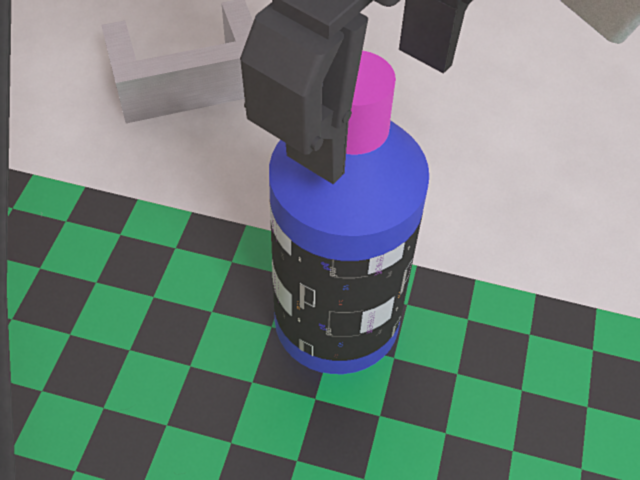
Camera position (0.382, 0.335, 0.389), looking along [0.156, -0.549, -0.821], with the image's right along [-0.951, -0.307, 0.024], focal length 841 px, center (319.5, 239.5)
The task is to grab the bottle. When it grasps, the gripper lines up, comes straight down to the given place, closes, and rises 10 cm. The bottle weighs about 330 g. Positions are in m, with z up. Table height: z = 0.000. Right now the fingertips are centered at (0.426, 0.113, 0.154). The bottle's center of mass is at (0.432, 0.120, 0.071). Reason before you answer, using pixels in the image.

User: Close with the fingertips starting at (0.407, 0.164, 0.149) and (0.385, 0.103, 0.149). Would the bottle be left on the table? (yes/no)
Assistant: Open fingertips: (385, 228) and (482, 122)
Their height above the table: 0.149 m
Way in: clear.
Between the pads: nothing. They close 0.013 m to the side of it.
Answer: yes
